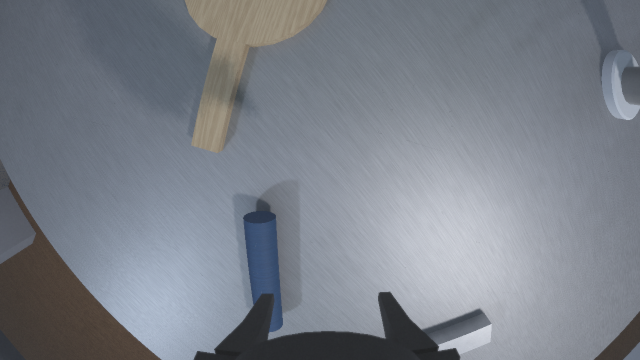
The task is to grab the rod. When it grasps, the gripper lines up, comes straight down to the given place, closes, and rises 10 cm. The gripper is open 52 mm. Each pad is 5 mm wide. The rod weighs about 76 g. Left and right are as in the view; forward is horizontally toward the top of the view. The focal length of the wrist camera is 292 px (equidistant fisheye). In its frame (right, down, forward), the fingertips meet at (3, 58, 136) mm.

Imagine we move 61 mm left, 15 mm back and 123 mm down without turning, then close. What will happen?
It's held firmly, and lifts cleanly.
